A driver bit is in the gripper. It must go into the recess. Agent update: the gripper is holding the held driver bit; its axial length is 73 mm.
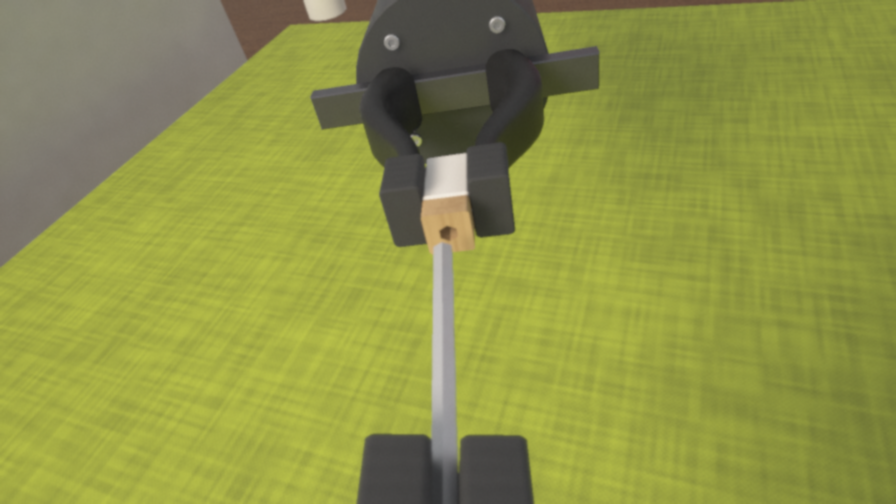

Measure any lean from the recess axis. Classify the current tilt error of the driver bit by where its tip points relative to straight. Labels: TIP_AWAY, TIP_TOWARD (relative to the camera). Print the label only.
TIP_TOWARD
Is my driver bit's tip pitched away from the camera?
No.
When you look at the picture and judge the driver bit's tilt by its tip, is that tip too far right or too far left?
The tip is too far left.
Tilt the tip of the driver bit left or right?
Right
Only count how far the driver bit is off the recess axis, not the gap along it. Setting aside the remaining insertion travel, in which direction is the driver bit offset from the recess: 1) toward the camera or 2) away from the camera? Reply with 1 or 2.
1
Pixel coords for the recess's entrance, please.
(448, 233)
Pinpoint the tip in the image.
(443, 248)
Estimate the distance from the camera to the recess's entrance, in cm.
12.7 cm
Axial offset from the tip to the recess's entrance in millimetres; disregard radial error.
7.8 mm
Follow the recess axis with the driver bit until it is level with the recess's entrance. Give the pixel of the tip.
(444, 226)
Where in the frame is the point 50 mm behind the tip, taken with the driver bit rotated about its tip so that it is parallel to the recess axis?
(433, 466)
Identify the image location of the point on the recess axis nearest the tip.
(447, 255)
